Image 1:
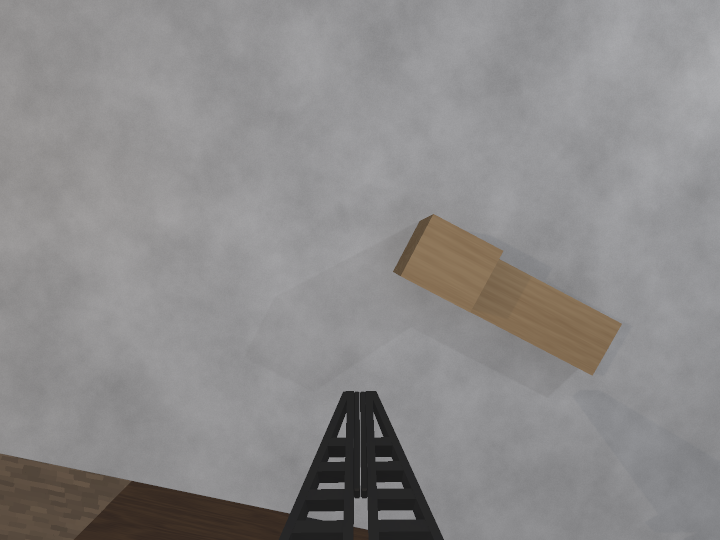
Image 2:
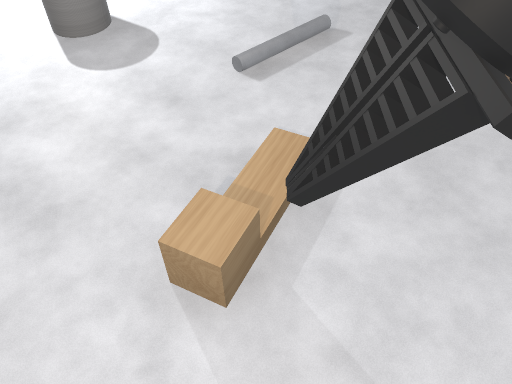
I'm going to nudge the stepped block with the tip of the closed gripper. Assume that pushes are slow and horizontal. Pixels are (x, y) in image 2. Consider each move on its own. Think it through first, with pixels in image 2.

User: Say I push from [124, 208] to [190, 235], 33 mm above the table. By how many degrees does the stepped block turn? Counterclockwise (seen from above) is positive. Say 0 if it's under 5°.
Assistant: Center of mass: [239, 216]
Looking along the push, its line passes 40 mm right of the center of mass.
Pushing on the right turns it counterclockwise.
Answer: 15

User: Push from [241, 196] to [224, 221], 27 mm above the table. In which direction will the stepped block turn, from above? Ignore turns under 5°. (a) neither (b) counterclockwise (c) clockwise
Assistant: Center of mass: [239, 216]
Looking along the push, its line passes 3 mm right of the center of mass.
That leaves almost no lever to turn it.
Answer: a
